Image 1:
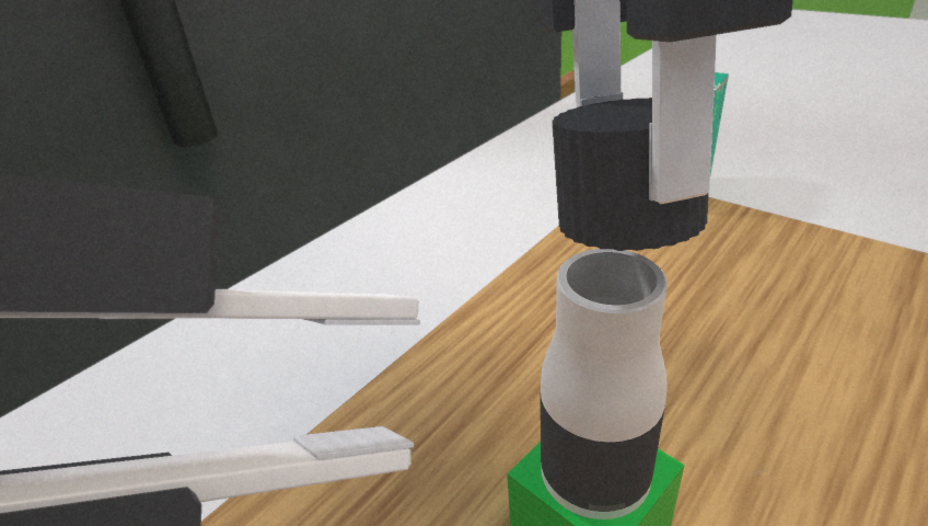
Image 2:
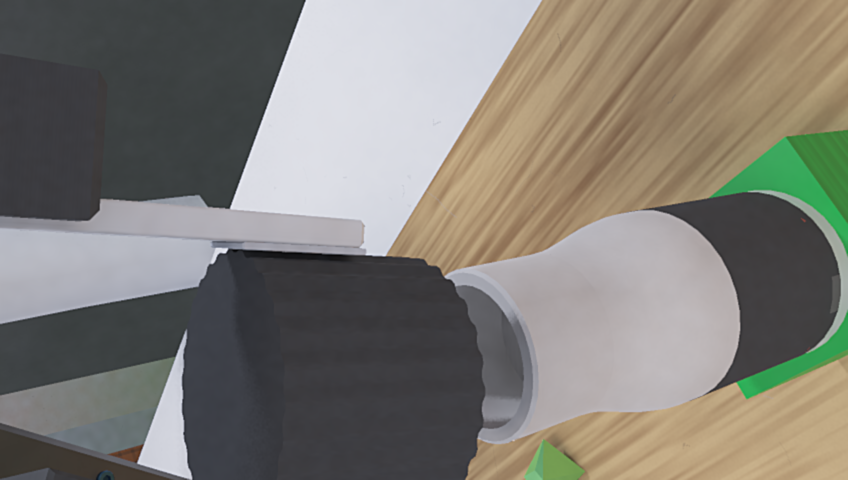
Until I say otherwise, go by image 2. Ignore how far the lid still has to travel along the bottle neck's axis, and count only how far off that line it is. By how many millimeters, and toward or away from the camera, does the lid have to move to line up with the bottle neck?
4.0 mm away from the camera.

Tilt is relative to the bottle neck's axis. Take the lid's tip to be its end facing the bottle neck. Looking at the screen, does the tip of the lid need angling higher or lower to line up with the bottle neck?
Higher

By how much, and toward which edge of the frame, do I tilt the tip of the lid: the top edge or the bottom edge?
10.6° toward the top edge

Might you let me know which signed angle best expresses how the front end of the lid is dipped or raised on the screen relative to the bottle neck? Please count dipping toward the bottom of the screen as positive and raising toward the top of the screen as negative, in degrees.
+10.6°
